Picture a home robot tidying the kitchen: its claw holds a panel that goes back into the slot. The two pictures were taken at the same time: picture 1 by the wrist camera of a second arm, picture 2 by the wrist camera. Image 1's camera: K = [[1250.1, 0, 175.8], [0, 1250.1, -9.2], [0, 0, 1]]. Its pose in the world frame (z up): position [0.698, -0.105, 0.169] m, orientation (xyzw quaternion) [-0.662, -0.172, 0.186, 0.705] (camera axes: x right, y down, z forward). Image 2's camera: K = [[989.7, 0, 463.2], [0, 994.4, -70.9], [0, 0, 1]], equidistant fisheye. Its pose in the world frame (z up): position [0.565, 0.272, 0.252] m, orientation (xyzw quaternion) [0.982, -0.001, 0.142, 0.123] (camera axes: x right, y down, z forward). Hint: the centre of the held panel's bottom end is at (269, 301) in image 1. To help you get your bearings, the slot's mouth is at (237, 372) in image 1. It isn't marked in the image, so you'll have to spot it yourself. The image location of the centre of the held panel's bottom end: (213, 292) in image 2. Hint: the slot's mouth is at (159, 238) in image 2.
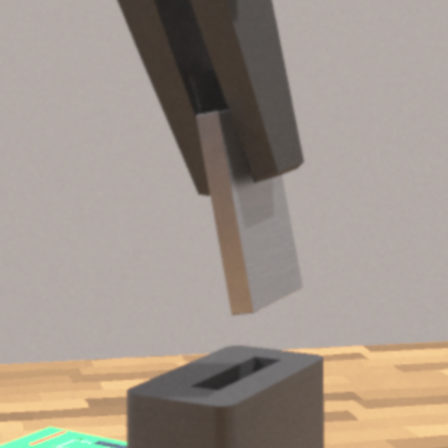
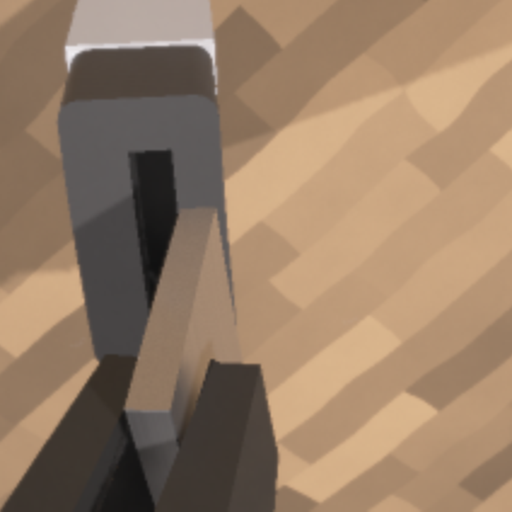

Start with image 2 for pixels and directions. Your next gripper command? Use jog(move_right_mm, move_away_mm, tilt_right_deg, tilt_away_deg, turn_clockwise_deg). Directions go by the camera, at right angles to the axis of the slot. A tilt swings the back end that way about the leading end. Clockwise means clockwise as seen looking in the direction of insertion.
jog(-8.8, 0.1, 10, -2, 4)
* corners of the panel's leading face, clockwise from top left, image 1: (231, 315), (282, 290), (303, 288), (253, 313)
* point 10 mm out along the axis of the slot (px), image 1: (237, 331)
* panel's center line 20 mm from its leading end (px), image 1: (254, 219)
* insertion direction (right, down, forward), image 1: [0.00, 1.00, -0.06]
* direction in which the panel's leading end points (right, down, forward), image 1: [0.17, 0.98, -0.13]
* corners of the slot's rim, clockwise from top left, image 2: (127, 151), (171, 149), (189, 316), (149, 318)
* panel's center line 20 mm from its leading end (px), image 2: (198, 370)
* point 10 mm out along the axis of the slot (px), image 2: (160, 268)
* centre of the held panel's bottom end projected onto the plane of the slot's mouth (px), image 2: (207, 236)
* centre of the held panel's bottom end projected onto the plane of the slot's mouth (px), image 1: (269, 377)
